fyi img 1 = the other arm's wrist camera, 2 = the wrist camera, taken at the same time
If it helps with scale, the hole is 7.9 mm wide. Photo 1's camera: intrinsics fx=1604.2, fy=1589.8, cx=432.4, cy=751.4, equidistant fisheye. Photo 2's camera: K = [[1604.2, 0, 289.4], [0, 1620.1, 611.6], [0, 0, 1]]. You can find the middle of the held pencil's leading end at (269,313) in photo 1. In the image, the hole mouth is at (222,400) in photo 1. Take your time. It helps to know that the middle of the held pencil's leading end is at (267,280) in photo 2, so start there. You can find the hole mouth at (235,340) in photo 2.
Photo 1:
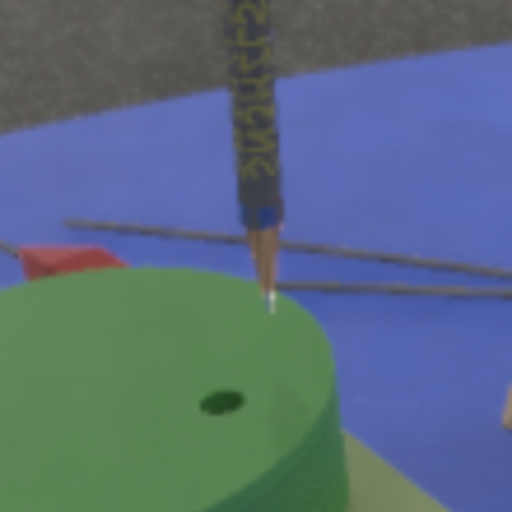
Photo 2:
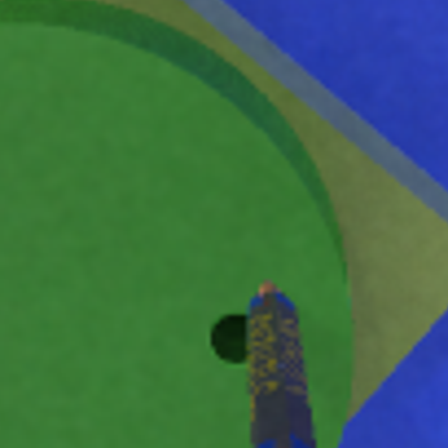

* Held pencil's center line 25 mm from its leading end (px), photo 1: (258,179)
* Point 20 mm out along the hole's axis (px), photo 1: (204,297)
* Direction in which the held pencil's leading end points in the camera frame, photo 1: [0.02, 0.73, 0.68]
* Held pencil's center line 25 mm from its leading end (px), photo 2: (272,332)
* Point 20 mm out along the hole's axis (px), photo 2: (231,388)
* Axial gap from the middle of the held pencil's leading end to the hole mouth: 10.3 mm
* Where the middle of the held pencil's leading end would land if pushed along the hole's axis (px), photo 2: (268,259)
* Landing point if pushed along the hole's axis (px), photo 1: (277,364)
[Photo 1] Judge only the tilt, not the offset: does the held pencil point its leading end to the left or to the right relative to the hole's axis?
Left
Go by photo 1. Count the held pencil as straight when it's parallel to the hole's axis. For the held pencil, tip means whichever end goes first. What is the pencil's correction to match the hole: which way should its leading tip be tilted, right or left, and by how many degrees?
Right, 3 degrees
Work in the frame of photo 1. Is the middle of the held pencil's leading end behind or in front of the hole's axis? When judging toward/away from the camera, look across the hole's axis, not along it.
Behind
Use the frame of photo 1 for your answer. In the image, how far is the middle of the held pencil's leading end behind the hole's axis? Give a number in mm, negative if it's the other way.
9.0
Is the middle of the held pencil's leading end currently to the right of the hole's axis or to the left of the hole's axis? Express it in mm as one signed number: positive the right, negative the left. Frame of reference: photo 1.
10.2
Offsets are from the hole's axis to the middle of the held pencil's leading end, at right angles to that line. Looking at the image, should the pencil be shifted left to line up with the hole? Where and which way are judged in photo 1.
Yes
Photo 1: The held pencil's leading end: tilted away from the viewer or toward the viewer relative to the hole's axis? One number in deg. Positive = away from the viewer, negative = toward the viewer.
-1
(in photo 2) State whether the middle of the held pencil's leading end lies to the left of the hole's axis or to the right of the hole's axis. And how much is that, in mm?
4.2 mm right
